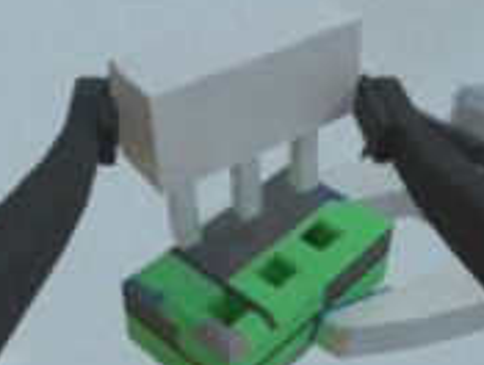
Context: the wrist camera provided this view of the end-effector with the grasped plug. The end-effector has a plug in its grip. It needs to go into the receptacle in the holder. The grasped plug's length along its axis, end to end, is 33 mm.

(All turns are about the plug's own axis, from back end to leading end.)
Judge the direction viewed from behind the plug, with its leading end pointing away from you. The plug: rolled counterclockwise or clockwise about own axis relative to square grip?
counterclockwise

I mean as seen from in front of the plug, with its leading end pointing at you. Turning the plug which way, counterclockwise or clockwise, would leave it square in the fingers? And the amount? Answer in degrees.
counterclockwise, 30°
